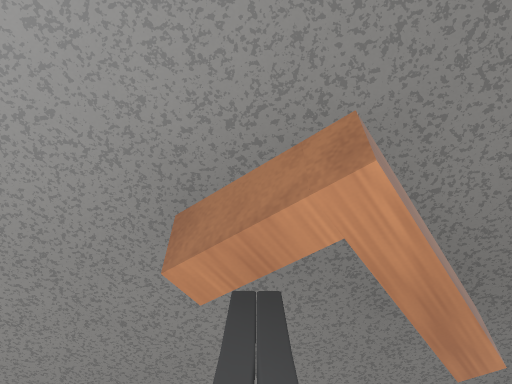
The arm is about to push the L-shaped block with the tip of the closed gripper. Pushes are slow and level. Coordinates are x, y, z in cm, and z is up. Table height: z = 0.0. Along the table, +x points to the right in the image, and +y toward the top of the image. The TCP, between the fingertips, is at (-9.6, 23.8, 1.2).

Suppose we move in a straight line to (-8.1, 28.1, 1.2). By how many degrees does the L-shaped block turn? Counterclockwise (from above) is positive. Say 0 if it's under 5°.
-26

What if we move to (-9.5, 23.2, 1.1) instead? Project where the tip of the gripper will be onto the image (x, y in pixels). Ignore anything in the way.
(258, 311)

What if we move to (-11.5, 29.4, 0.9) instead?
(171, 133)
